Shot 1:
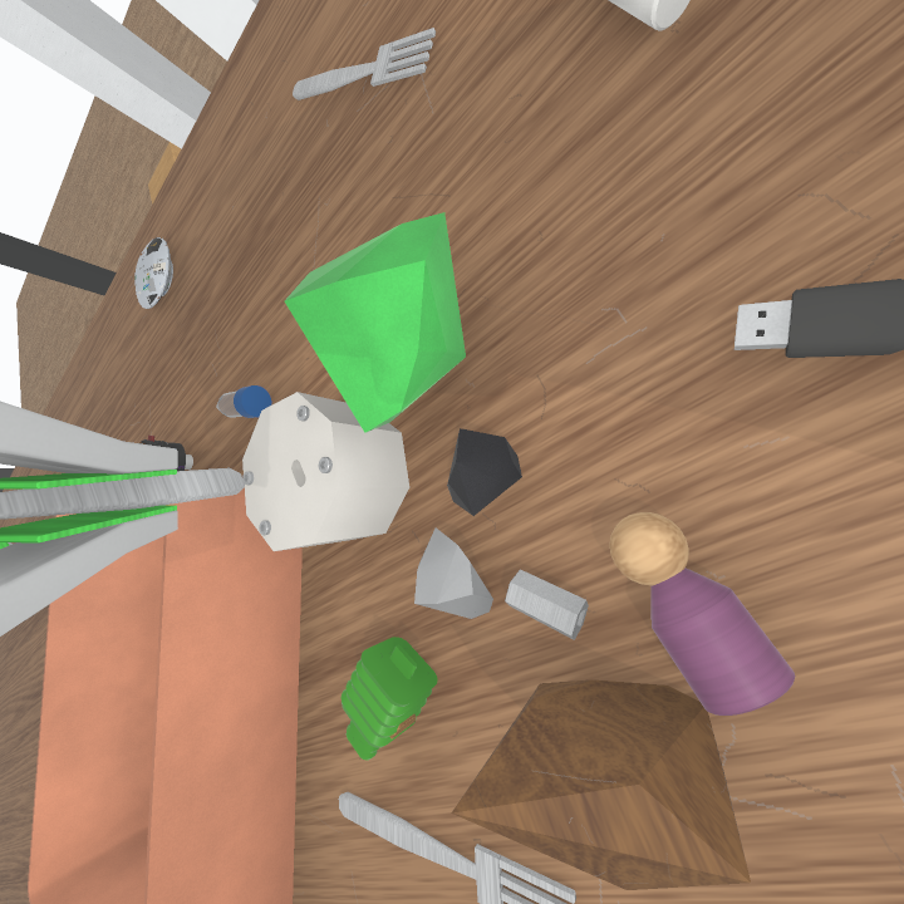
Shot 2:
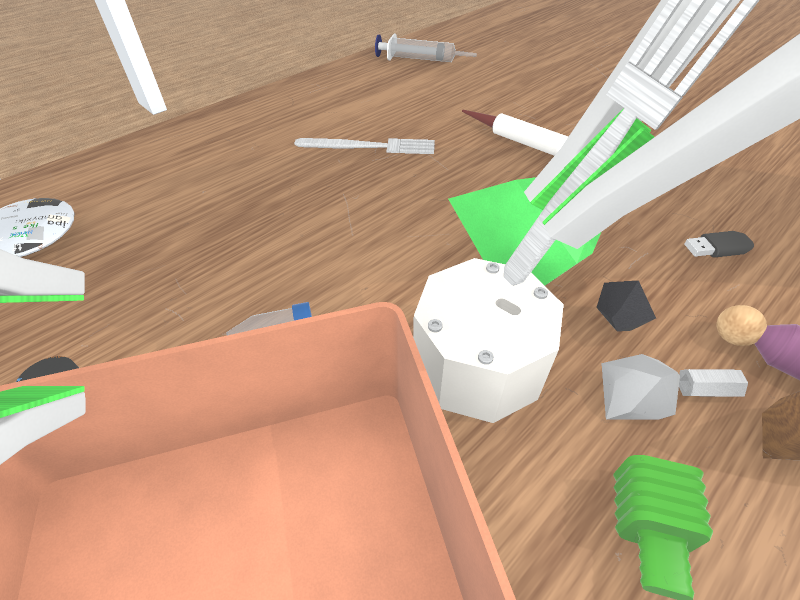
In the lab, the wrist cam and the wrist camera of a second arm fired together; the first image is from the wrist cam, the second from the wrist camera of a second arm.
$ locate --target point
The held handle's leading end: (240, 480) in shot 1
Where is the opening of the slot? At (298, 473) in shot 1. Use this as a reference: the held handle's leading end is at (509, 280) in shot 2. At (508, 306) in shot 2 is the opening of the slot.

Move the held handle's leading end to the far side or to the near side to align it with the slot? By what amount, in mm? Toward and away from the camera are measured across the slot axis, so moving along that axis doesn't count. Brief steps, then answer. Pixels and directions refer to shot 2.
Shot 2: leading end at (509, 280), slot at (508, 306)
Shot 1: leading end at (240, 480), slot at (298, 473)
Let g be the gap along the axis, d the offset away from shot 2's camera, and s the offset to the right in shot 2
s ≈ -2.2 mm
In shot 2 it looks 10.7 mm out along the axis: 0.68 g + 0.74 d + 0.01 s = 10.7
In shot 1 it looks 20.2 mm out along the axis: 0.81 g - 0.32 d - 0.49 s = 20.2
Solving: g = 21.5 mm, d = -5.3 mm
=> 5.3 mm to the far side

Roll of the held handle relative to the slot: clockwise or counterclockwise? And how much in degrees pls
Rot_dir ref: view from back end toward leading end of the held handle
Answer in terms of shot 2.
11° clockwise

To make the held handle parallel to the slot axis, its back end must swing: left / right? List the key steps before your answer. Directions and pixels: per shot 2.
Leading end at (509, 280)
50 mm back along its center line: (580, 182)
If it were straight, that would be at (534, 175)
The difference has a component of 46.7 px right
At about 3.09 px/mm, that's 46.7 / 3.09 = 15.1 mm
Its back end leans asin(15.1 / 50) = 18° that way, so its leading end points left
=> left

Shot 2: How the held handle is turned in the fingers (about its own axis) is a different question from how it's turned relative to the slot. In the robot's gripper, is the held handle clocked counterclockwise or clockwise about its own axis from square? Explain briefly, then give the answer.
Across its leading end, its midline runs from (504, 275) to (514, 285)
Square in the fingers, that would run from (506, 274) to (512, 285)
So it's rolled about 26° counterclockwise
=> counterclockwise
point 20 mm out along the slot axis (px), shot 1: (251, 472)
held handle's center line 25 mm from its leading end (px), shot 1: (178, 486)
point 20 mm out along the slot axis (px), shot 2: (516, 275)
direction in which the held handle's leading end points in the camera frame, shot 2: [-0.31, 0.63, 0.71]
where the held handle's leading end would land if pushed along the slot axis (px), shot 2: (501, 313)
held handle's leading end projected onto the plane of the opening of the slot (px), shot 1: (291, 480)

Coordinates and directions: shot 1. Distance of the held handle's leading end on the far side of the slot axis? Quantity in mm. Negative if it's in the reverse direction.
4.7
